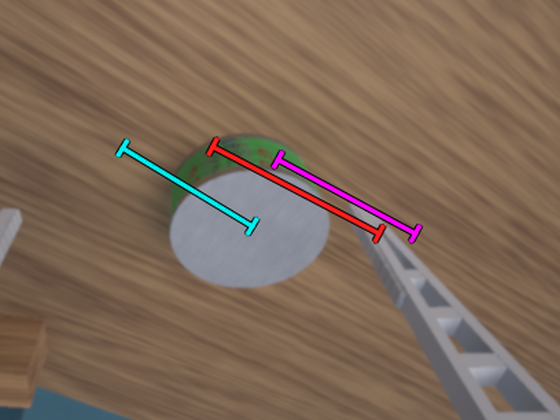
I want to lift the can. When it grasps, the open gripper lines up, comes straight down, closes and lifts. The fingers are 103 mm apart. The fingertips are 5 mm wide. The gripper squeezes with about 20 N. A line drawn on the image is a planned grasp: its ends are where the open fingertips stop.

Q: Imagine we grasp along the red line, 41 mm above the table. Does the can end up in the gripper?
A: No
